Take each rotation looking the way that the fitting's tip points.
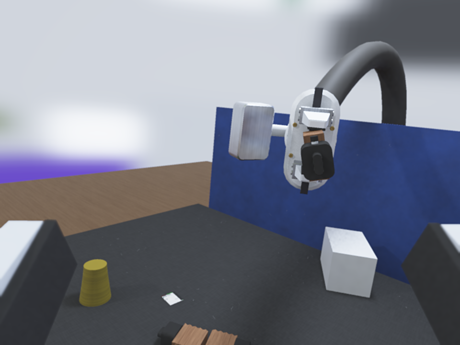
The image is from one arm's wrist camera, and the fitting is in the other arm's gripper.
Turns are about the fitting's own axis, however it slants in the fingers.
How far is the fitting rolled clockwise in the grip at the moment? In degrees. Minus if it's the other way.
15
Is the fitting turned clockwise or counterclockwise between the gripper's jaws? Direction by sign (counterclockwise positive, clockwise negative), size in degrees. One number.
-15
